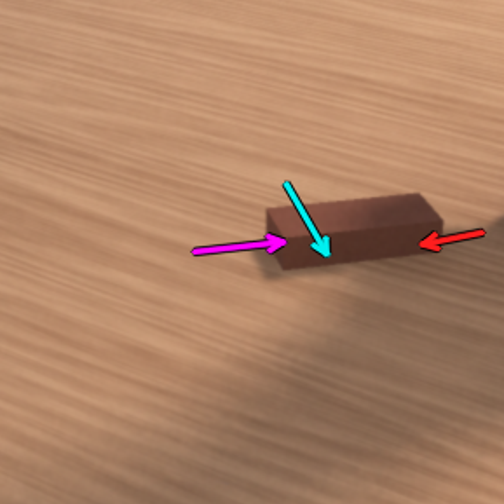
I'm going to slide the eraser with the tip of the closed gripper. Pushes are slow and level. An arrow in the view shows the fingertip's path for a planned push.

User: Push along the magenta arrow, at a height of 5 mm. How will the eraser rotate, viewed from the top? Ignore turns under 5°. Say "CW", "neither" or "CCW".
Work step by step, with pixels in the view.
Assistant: The push goes from (194, 251) to (282, 242).
In the view, it goes mostly right.
The center of mass is at (353, 230).
The push's line passes through the center of mass.
Pushing right, through the center of mass, slides it with almost no turn.
Answer: neither
